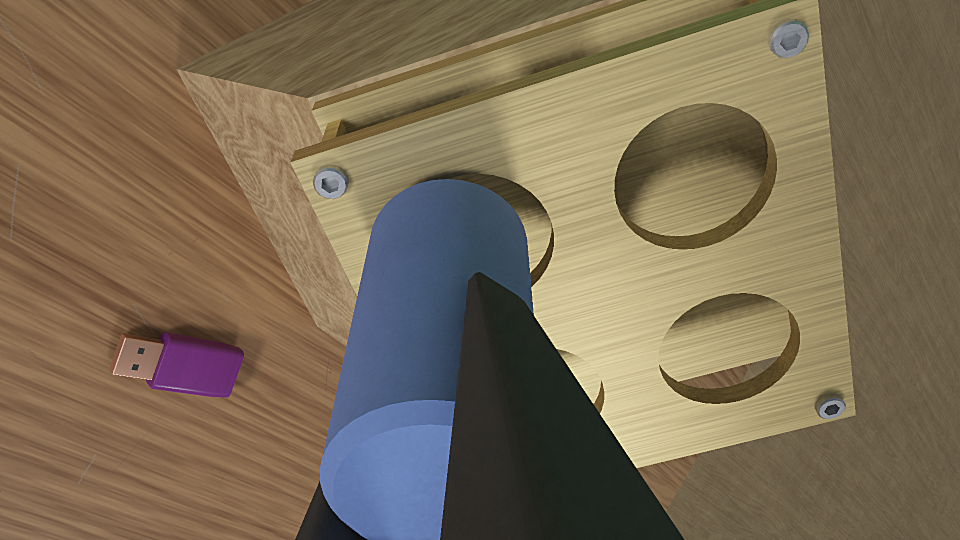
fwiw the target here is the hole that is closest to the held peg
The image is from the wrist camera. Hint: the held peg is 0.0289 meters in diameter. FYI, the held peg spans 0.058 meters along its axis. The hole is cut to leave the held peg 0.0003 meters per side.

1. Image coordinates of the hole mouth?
(476, 244)
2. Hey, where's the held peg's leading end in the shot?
(449, 243)
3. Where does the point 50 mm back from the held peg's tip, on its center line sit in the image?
(436, 445)
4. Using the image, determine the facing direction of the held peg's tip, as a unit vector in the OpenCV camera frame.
[0.00, -0.57, 0.82]
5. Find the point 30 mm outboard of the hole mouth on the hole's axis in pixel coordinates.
(480, 341)
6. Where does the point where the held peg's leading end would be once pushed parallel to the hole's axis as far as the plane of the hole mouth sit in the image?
(449, 235)
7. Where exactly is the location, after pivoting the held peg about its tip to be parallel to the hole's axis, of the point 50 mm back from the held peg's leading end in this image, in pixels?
(446, 436)
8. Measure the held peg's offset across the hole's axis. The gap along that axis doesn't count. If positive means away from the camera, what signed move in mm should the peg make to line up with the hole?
+1.9 mm
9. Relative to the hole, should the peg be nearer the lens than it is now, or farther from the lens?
Farther
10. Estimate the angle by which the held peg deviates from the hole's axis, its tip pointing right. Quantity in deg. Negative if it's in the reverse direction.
1
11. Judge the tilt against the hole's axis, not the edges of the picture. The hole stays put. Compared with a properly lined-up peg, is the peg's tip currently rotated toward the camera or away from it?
The tip is rotated 2° toward the camera.
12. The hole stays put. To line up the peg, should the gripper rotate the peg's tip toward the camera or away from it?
Rotate the tip 2° away from the camera.
